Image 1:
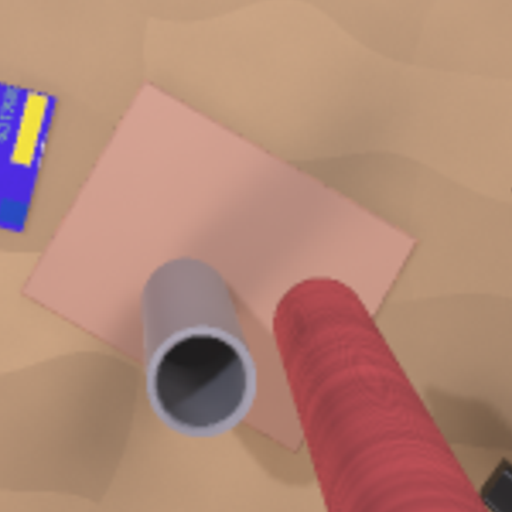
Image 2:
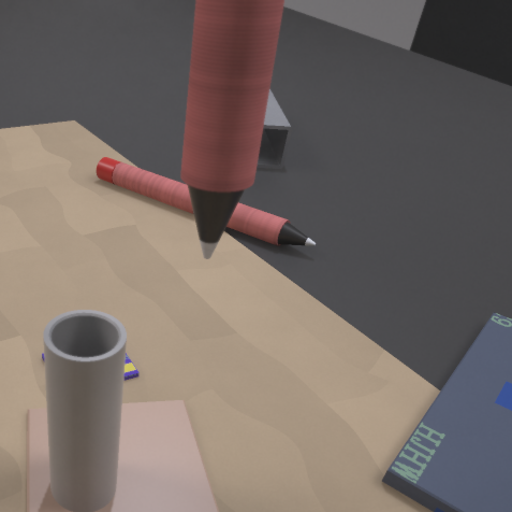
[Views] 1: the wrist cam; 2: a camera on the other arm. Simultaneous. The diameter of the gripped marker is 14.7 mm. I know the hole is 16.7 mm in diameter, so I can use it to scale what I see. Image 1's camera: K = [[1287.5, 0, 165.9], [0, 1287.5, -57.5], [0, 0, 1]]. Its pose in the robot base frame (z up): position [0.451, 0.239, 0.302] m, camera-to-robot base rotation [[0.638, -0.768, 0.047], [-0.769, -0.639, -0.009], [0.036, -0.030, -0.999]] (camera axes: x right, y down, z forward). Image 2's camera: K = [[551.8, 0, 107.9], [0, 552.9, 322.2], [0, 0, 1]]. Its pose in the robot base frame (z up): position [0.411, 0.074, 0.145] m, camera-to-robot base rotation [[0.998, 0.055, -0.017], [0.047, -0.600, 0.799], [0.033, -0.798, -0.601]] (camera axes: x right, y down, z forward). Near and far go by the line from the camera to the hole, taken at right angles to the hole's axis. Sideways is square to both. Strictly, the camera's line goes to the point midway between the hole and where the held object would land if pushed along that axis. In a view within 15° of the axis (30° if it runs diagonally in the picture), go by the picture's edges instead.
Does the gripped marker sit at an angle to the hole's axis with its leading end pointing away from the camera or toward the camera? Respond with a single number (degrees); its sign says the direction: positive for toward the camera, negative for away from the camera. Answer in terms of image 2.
1
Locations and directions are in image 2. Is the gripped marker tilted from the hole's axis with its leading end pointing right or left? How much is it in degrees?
2 deg right
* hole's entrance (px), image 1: (201, 381)
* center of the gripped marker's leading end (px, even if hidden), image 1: (307, 296)
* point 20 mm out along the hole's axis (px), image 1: (209, 418)
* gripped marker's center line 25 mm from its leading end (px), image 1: (326, 337)
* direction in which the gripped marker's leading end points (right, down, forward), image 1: [0.00, 0.03, 1.00]
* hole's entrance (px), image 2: (85, 333)
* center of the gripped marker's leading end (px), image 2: (206, 257)
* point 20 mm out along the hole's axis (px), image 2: (85, 263)
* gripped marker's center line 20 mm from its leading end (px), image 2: (218, 168)
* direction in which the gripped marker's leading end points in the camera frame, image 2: [-0.01, 0.81, 0.58]
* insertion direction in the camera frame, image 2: [-0.03, 0.80, 0.60]
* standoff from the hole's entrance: 22.7 mm
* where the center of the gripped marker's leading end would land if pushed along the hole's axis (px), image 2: (194, 337)
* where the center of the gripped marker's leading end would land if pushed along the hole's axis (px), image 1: (289, 266)
